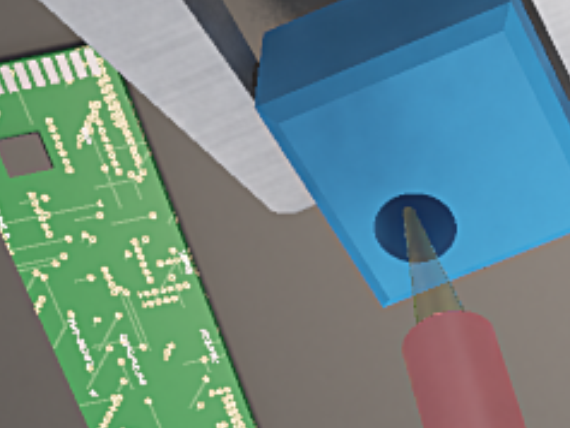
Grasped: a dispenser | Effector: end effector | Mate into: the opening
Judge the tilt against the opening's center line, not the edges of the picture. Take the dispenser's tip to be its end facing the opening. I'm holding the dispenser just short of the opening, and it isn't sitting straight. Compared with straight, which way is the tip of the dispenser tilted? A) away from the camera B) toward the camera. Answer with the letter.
B
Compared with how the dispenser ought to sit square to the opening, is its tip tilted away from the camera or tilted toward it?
Toward it
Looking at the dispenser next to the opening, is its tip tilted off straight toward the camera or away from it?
Its tip is tilted off toward the camera.
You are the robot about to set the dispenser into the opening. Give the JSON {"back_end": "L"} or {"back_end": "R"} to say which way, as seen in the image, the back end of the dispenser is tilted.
{"back_end": "R"}
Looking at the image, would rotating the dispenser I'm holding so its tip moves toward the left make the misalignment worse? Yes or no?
Yes
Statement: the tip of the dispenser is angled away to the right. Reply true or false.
false
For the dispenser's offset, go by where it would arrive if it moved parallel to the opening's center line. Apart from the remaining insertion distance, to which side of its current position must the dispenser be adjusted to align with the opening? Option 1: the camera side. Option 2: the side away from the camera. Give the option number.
2
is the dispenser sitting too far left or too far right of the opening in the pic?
too far left
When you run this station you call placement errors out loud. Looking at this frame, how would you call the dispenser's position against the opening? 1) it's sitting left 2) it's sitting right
1
